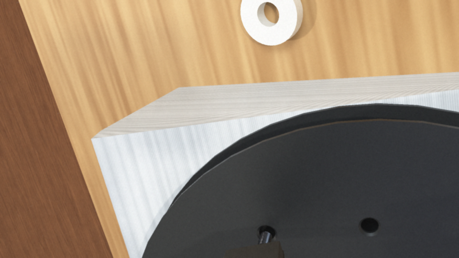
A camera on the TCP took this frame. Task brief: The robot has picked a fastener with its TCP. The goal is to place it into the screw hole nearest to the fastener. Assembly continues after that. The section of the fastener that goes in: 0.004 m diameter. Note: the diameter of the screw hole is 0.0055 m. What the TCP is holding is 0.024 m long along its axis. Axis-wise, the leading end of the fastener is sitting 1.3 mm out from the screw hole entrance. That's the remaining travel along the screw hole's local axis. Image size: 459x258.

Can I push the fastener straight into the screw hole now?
Yes. It's lined up and straight, so guide it straight in.

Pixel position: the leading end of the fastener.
[266, 236]

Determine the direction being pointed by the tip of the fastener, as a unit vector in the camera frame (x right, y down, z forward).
[0.22, -0.37, 0.90]

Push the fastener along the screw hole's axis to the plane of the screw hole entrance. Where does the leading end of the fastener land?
[266, 234]
